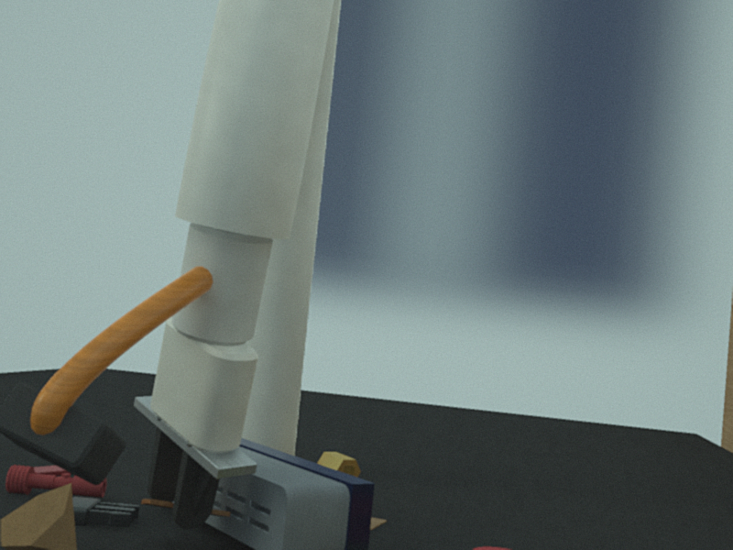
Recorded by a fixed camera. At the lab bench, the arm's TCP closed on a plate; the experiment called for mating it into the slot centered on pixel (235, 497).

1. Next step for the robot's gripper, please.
Swing the plate's back end 11.2° down in the image and 11.0° closer to the camera, pivoting on its tip. Turn it 12.1° clockwise, as seen from its back end. Shift the plate 9.0 mm up in the image and 8.8 mm closer to the camera. Then push it straight in.
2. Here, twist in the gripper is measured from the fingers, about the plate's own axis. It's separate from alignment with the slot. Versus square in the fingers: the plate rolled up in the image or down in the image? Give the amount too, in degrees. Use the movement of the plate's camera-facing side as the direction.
up, 26.3°
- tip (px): (224, 514)
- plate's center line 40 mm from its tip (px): (155, 503)
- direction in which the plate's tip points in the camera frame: [0.90, 0.25, 0.37]
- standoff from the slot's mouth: 2.4 mm
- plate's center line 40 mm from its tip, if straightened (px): (158, 517)
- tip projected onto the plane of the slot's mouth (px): (228, 514)
